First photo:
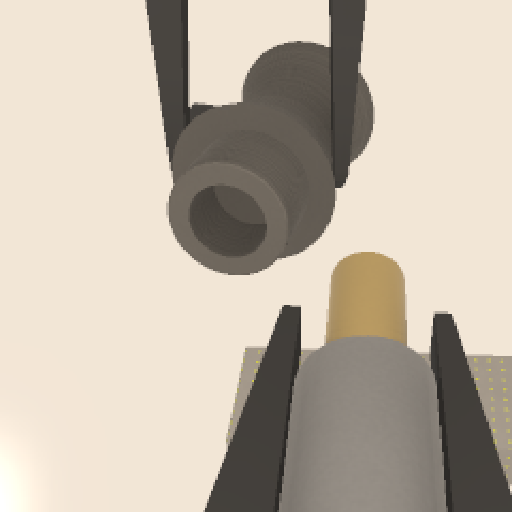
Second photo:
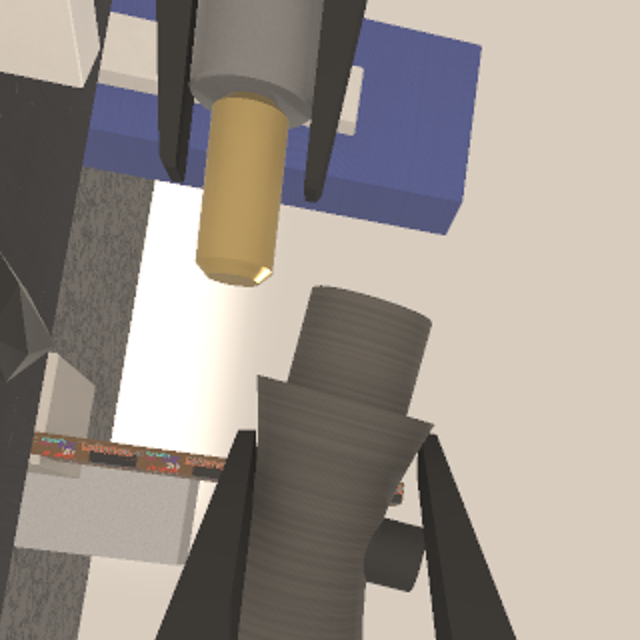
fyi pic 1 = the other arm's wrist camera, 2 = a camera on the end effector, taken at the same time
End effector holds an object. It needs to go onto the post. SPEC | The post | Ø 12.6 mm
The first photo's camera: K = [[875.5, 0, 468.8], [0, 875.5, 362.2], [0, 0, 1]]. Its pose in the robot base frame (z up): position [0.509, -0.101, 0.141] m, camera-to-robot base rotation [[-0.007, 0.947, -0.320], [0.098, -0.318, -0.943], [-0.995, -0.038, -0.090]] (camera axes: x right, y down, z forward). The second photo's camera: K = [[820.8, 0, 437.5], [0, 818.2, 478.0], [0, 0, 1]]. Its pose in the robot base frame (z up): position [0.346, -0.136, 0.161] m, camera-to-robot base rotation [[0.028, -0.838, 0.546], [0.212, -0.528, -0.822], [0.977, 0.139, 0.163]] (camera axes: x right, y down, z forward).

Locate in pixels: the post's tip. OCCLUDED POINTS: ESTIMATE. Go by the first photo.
[368, 277]

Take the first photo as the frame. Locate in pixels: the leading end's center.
[227, 221]

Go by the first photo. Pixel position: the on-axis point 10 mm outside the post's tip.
[368, 246]

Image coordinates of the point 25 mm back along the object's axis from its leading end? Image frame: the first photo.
[267, 167]

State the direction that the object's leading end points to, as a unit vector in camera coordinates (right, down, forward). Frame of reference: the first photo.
[-0.07, 0.55, -0.84]

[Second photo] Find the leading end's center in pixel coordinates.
[373, 305]

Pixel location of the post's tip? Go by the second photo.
[233, 280]

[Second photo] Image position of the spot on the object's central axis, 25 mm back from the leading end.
[332, 454]

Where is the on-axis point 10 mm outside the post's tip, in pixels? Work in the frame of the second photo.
[226, 339]

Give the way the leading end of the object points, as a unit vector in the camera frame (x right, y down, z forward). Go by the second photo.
[0.27, -0.96, -0.05]

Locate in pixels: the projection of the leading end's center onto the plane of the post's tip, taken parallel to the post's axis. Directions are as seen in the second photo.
[374, 289]

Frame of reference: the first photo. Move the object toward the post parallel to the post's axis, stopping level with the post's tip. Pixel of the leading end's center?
[225, 229]

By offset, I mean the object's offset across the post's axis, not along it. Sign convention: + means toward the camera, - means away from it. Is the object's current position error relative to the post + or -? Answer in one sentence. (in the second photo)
The error is +.

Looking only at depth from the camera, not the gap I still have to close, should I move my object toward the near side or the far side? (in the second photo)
Toward the far side.

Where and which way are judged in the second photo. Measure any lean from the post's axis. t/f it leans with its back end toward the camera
false

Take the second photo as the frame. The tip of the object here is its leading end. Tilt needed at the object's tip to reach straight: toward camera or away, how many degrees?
Away, 5°
